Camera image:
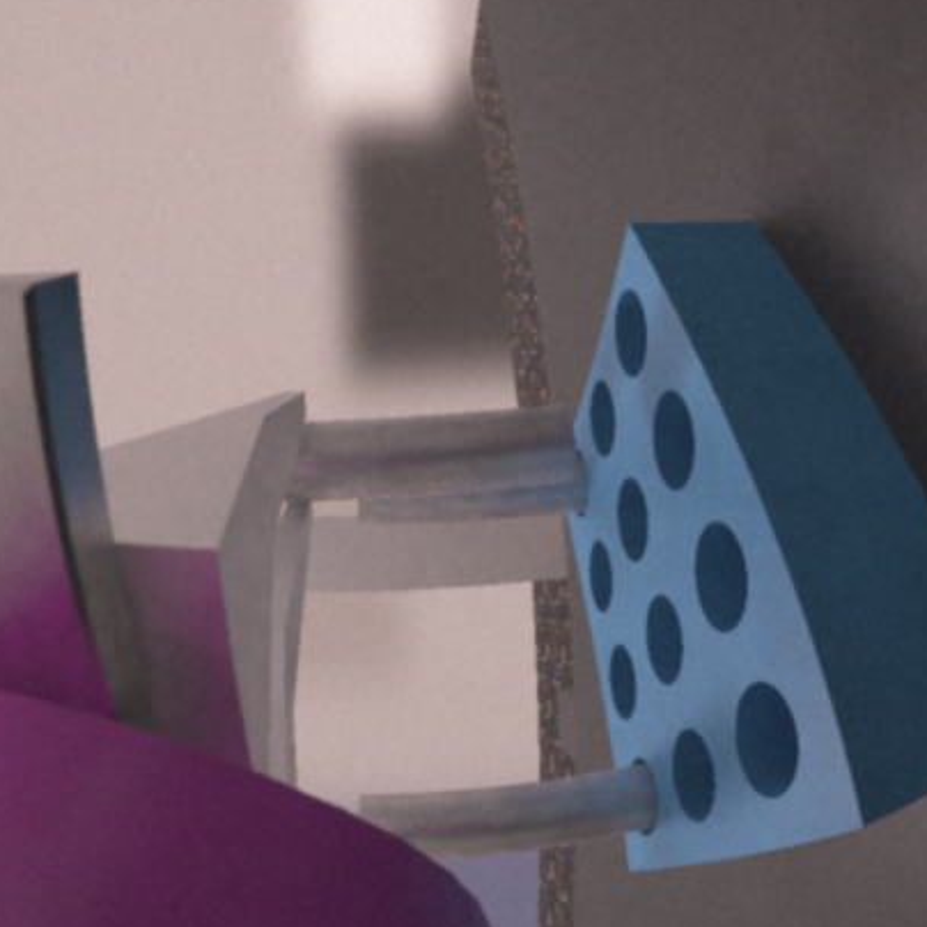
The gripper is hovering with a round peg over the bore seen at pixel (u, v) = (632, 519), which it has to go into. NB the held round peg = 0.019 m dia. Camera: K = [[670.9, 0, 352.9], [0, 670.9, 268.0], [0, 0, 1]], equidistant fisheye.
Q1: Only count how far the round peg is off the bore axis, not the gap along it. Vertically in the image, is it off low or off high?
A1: High
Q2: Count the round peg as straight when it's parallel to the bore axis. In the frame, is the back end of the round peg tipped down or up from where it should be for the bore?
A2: down
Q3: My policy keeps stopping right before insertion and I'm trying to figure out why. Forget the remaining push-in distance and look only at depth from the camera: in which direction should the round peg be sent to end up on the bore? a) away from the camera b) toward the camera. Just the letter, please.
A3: a
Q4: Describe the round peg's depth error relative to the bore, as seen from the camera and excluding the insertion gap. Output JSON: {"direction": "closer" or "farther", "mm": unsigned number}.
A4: {"direction": "closer", "mm": 9.9}
